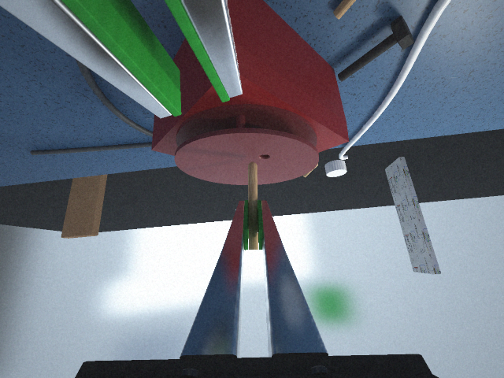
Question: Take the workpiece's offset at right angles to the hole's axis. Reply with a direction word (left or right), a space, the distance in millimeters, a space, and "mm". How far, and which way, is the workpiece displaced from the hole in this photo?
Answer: left 8 mm

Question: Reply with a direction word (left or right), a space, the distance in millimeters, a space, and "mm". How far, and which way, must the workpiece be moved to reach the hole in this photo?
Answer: right 8 mm
